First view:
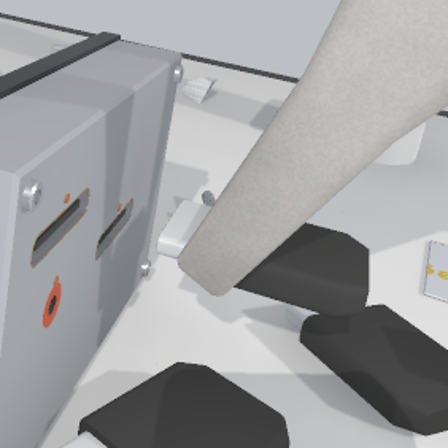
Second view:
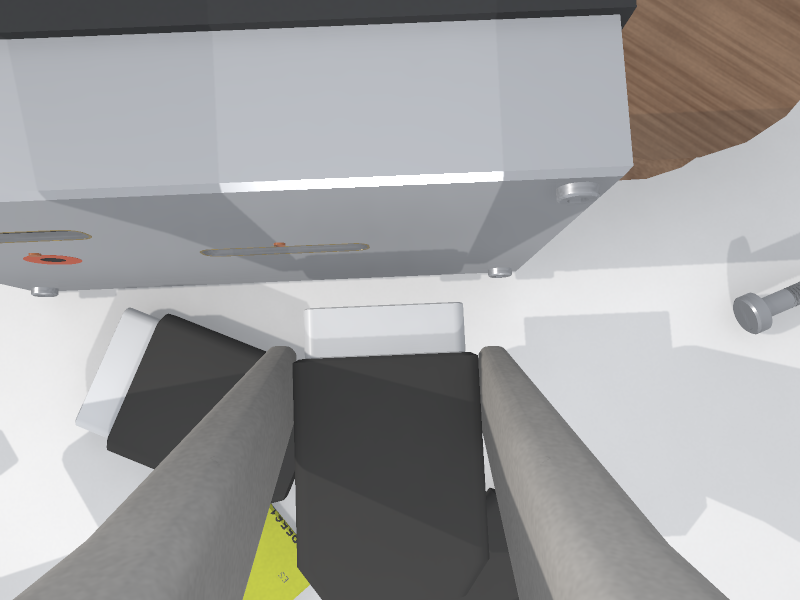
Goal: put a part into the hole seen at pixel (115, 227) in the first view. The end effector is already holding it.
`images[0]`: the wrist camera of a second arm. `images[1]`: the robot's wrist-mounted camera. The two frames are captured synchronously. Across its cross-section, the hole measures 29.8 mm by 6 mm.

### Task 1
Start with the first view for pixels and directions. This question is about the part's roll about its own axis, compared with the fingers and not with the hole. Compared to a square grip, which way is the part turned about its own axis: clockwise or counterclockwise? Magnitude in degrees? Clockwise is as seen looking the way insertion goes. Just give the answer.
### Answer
0°
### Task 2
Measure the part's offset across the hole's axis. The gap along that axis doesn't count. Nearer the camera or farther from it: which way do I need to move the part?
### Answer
Nearer the camera.
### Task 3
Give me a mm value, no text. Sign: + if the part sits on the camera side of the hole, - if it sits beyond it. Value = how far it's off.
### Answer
-17.0
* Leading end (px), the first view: (170, 224)
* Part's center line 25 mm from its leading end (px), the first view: (262, 250)
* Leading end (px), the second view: (383, 306)
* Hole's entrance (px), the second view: (285, 250)
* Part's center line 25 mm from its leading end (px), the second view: (388, 443)
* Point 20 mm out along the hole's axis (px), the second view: (288, 360)
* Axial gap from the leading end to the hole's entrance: 10.8 mm
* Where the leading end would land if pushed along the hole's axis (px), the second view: (381, 249)
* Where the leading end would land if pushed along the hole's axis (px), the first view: (133, 214)
